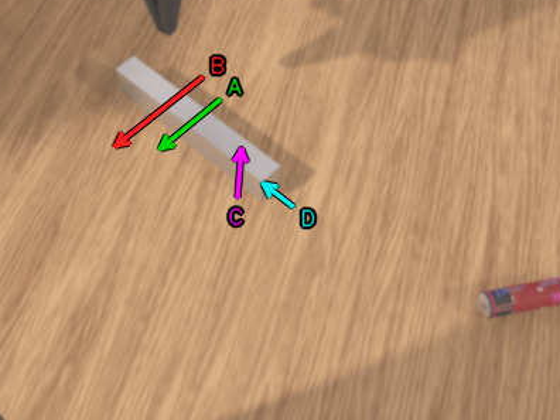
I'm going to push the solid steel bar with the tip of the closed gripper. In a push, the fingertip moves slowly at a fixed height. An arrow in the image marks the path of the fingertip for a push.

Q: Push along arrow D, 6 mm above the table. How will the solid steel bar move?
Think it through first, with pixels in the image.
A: The push goes from [292, 206] to [263, 184].
In the image, it goes mostly left.
The center of mass is at [195, 125]. Projected to the push's height, it's at [195, 131].
The push's line passes through the center of mass.
Pushing left, through the center of mass, slides it with almost no turn.
Answer: It slides along with almost no turn.
